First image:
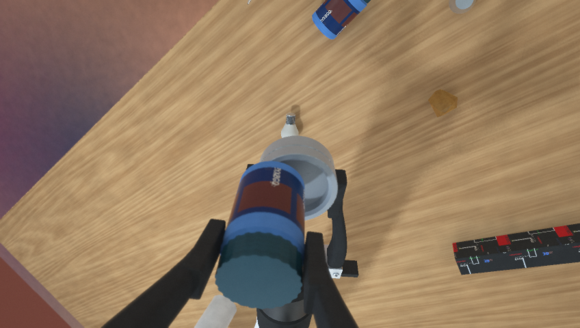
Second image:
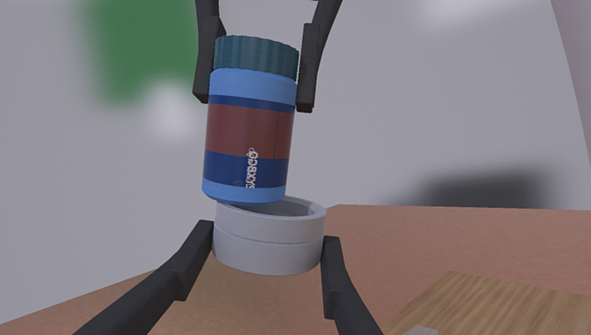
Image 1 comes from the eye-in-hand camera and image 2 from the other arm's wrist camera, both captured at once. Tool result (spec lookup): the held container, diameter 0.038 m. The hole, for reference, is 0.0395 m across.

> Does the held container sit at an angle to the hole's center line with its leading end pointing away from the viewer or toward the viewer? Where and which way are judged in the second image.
away
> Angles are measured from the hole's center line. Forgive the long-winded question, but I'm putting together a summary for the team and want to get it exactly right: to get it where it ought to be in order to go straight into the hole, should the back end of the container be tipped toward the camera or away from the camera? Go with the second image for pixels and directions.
Away
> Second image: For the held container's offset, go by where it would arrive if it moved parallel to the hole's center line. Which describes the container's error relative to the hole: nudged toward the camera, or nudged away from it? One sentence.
It's nudged away from the camera.
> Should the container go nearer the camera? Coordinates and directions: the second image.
Yes
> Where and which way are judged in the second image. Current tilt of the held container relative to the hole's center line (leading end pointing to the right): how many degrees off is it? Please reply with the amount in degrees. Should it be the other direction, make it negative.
1
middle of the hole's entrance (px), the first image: x=295, y=190
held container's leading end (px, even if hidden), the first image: x=272, y=186
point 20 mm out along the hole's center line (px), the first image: x=295, y=211
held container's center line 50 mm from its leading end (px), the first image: x=262, y=253
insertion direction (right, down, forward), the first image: [0.03, -0.53, 0.85]
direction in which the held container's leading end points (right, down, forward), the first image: [0.04, -0.56, 0.83]
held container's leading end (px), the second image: x=243, y=195
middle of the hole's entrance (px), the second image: x=272, y=203
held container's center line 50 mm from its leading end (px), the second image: x=254, y=85
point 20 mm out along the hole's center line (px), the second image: x=278, y=160
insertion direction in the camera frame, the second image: [-0.13, 0.99, 0.11]
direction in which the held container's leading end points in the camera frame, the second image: [-0.12, 0.98, 0.14]
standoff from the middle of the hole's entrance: 1.3 mm
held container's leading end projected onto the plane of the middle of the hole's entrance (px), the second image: x=243, y=198
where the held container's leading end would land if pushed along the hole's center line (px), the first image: x=272, y=184
